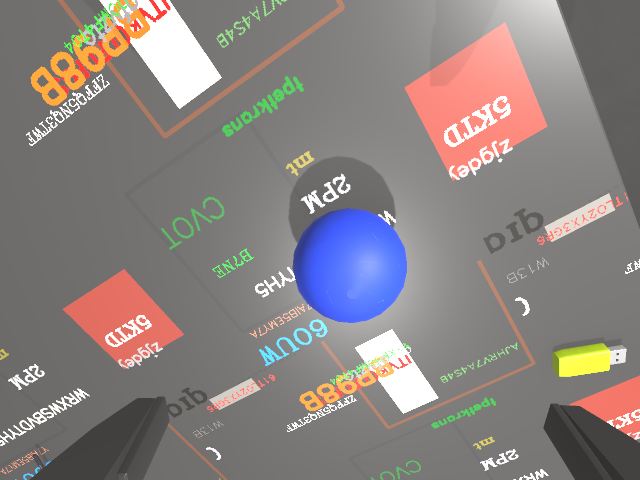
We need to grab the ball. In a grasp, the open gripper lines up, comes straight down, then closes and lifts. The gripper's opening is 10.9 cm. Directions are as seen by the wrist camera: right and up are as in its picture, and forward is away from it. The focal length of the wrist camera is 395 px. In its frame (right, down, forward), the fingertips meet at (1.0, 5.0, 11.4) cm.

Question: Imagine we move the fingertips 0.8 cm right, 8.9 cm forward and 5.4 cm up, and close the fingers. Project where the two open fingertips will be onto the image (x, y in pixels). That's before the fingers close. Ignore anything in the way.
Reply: (249, 230) and (461, 232)

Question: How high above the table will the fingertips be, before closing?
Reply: 4.0 cm

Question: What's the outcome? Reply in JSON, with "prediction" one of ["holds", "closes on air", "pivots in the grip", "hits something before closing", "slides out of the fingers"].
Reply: {"prediction": "slides out of the fingers"}
